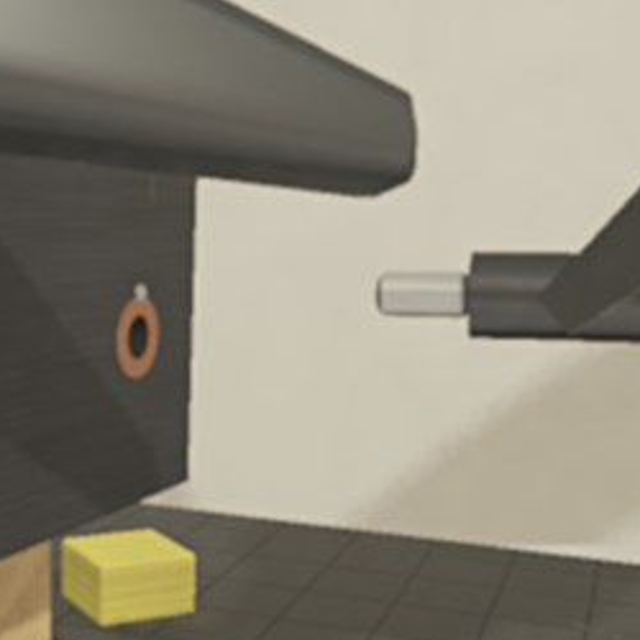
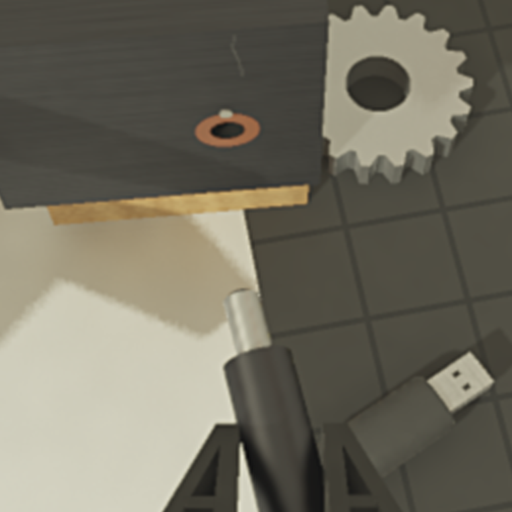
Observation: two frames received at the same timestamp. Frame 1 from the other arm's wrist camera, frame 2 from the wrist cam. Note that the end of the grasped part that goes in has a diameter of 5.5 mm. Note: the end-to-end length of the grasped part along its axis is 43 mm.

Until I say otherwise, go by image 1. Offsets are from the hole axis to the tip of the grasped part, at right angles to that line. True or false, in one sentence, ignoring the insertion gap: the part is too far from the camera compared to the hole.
False, it is not too far from the camera.

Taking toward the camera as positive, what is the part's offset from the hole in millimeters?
1.0 mm

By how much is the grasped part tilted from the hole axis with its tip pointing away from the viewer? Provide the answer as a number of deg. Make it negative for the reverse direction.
-9

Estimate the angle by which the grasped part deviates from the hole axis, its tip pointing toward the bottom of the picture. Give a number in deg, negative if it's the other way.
+3

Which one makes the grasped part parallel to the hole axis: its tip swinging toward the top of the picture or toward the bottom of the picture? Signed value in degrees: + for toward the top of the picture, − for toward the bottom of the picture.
+3

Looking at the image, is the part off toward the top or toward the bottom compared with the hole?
It's off toward the top of the image.

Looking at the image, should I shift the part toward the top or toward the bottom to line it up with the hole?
Shift it toward the bottom of the image.
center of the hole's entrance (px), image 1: (138, 337)
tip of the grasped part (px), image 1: (378, 293)
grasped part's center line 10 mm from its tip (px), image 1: (462, 294)
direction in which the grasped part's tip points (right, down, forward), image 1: [-0.97, -0.04, 0.26]
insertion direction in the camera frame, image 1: [-0.91, -0.10, 0.40]
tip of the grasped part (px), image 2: (239, 294)
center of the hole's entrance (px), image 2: (227, 130)
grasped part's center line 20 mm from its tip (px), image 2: (272, 418)
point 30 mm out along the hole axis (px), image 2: (241, 296)
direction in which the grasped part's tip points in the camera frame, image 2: [-0.24, -0.88, 0.42]
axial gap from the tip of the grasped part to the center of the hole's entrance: 32.8 mm
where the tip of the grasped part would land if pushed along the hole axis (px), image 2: (224, 105)
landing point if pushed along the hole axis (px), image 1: (139, 276)

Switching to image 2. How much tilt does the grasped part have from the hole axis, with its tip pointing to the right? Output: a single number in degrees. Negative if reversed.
-9

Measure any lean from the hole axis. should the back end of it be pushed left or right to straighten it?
left
